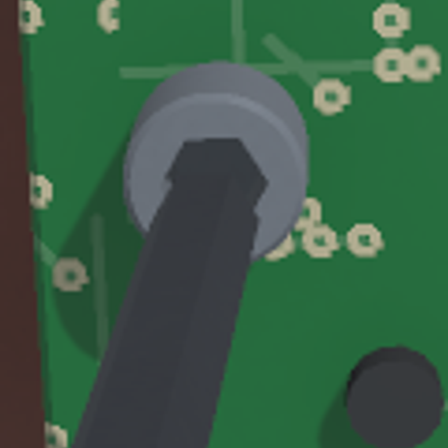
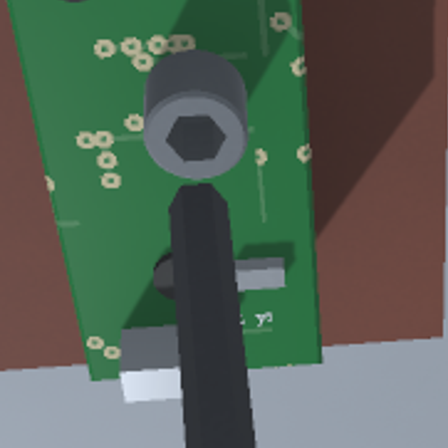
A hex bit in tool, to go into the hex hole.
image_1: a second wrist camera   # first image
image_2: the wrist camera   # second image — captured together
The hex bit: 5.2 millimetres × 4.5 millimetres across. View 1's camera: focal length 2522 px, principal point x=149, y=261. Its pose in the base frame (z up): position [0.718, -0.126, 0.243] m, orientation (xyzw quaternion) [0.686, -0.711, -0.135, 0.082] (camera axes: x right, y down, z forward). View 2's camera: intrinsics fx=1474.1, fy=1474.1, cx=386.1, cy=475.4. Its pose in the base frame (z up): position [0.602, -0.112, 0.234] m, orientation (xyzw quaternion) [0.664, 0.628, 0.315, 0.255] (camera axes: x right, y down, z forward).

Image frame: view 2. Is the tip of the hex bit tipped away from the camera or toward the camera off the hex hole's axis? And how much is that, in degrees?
1.5° away
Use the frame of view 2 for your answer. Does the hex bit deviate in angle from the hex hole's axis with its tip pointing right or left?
Left
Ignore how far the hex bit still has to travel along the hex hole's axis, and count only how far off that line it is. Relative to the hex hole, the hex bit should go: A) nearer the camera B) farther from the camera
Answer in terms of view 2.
A
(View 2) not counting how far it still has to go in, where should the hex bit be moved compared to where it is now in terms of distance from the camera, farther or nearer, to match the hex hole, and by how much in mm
nearer, 0.8 mm
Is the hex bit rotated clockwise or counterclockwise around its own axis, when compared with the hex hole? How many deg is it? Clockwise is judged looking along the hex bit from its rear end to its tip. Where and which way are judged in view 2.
0.6° clockwise
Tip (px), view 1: x=206, y=217
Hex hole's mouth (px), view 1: x=214, y=184
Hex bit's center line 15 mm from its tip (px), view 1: x=175, y=324
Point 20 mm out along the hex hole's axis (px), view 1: x=194, y=308
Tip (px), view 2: x=197, y=203
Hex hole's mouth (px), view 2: x=196, y=138
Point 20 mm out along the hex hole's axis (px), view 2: x=199, y=277
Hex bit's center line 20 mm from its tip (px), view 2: x=211, y=350
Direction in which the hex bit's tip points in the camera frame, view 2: [-0.14, -0.71, 0.68]
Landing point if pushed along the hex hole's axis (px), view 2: x=196, y=146
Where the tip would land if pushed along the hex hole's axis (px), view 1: x=214, y=168
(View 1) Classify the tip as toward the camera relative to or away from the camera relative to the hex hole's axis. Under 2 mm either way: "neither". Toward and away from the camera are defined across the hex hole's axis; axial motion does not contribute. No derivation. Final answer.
neither
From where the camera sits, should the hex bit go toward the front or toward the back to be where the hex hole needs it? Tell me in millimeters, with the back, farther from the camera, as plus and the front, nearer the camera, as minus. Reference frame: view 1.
+0.8 mm
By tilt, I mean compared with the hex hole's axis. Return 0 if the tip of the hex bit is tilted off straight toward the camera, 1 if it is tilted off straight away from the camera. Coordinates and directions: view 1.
0
